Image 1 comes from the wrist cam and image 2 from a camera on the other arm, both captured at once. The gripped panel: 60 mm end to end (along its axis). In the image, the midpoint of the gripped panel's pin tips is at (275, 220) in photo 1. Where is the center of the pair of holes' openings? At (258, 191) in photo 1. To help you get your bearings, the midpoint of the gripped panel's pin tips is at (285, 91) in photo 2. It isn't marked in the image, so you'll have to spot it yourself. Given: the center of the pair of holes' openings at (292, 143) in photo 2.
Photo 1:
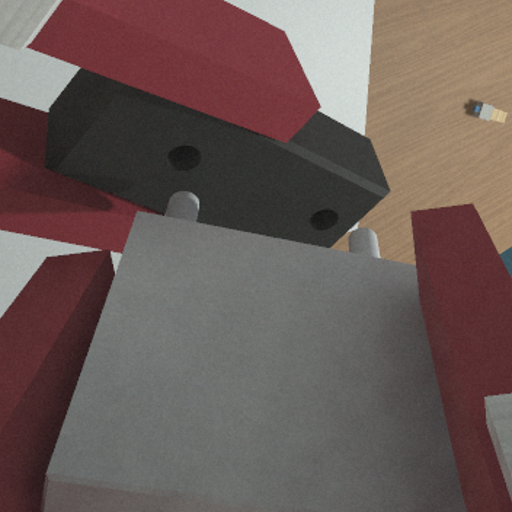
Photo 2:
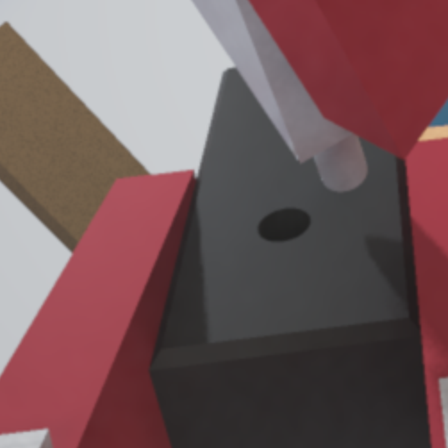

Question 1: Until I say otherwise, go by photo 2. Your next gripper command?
Tilt the gripped panel's rear end 7.2 degrees right and 17.1 degrees farther from the camera, pivoting on its tip. Turn it 24.8 degrees clockwise, as seen from its rear end. Move the gripped panel 0.0025 m closer to the camera. Then slide it straight in.
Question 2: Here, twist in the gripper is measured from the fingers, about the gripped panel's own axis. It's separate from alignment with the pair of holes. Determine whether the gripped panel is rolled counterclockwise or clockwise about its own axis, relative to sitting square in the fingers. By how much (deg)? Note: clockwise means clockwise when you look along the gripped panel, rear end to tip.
clockwise, 21.7 degrees
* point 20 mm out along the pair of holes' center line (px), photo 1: (278, 282)
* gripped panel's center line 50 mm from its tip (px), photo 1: (263, 463)
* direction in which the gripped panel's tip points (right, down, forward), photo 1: [-0.06, -0.43, 0.90]
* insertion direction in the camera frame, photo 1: [-0.24, -0.64, 0.74]
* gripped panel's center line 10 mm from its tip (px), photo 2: (262, 31)
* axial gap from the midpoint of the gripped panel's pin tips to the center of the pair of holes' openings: 0.0057 m
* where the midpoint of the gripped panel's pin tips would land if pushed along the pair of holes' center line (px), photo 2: (293, 132)
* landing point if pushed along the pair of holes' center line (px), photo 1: (269, 196)
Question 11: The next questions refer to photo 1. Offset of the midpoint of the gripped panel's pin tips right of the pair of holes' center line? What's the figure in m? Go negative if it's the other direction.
+0.0017
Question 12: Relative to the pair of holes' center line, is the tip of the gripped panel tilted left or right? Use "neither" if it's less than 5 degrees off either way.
right
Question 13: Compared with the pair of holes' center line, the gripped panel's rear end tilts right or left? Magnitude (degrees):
left, 8.5 degrees
